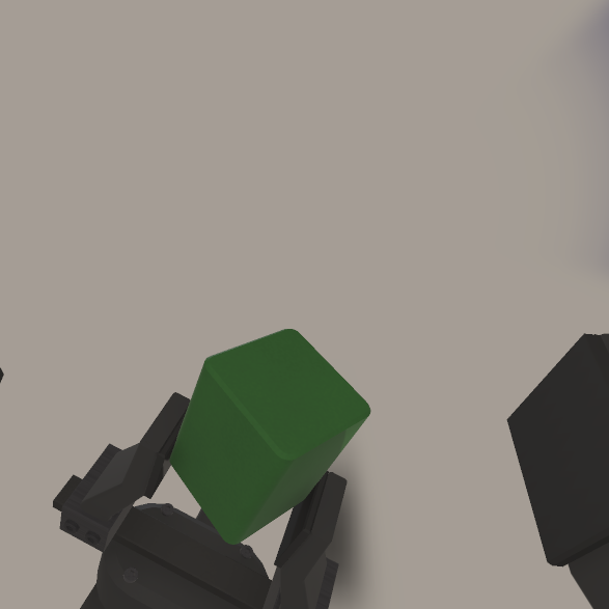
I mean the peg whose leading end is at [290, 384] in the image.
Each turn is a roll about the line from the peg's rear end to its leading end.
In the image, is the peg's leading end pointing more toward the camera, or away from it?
Toward
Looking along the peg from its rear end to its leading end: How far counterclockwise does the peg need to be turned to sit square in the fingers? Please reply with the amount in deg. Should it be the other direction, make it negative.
-30.1
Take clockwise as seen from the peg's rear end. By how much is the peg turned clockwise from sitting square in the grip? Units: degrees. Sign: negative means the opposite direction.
-30.1
